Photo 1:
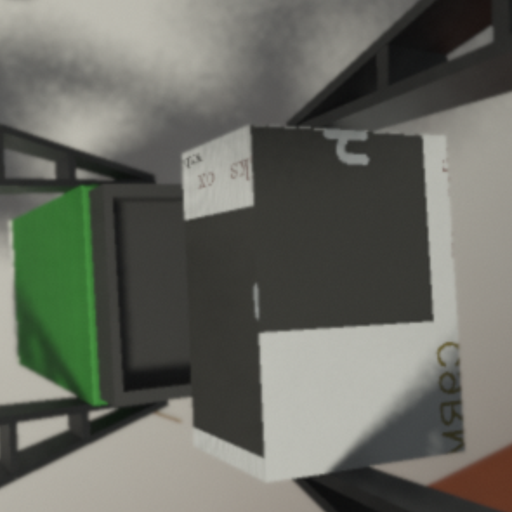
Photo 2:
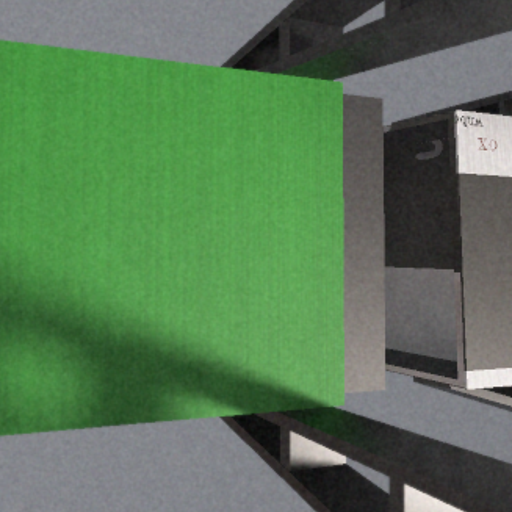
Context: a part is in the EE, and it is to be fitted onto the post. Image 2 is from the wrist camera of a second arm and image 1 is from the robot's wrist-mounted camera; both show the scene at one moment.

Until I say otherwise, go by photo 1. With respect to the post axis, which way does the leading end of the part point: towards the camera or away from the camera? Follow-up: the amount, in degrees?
Towards, 0.1°
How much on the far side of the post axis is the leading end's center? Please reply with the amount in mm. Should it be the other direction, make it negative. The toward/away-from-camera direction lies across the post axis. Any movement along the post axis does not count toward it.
8.5
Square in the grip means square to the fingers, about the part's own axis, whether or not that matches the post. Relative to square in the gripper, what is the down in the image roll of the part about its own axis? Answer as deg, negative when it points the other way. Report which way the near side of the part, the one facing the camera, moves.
3.1
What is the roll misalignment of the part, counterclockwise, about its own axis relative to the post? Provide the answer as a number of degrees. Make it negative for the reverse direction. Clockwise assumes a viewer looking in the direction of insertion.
-1.3
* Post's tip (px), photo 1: (179, 290)
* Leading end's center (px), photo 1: (277, 294)
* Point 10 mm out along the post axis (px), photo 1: (199, 290)
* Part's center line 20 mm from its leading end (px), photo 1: (344, 295)
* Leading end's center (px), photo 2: (368, 247)
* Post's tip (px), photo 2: (302, 241)
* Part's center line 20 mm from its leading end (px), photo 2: (428, 248)
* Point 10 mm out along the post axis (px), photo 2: (338, 241)
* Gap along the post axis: 28.6 mm
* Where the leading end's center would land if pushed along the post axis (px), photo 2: (274, 245)
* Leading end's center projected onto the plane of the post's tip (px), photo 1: (209, 293)
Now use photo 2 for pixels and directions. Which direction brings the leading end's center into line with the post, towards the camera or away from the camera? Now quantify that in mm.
Towards, 8.4 mm
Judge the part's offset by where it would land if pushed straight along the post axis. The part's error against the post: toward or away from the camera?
Away
